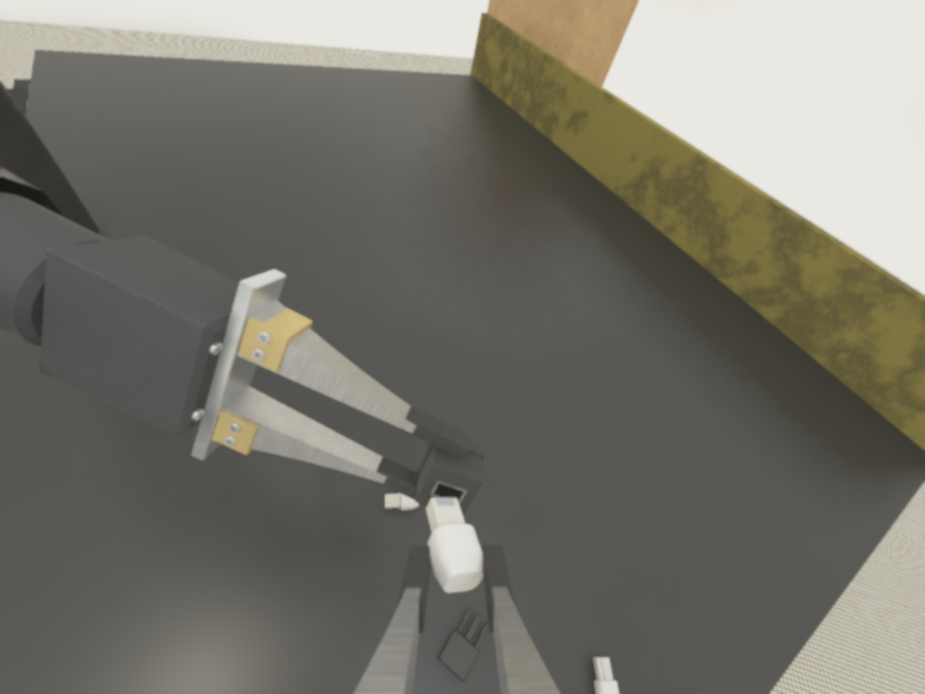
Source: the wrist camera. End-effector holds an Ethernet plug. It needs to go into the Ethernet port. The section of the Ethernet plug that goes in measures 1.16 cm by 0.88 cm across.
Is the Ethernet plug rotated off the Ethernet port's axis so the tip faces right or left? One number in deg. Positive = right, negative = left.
-17

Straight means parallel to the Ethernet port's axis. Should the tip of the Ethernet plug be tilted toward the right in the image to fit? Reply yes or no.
yes

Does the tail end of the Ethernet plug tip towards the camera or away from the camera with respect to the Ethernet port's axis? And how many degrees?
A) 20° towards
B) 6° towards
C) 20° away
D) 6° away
D

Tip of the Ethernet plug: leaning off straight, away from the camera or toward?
Toward
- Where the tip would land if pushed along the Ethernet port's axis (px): x=442, y=493
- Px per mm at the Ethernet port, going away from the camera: 1.7
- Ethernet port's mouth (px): x=448, y=492

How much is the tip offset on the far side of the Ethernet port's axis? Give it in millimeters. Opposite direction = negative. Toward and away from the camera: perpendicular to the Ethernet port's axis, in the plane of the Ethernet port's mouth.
1
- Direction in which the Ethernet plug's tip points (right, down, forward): [-0.28, -0.50, 0.82]
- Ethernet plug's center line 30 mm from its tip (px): x=461, y=574
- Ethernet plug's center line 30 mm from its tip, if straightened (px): x=436, y=571
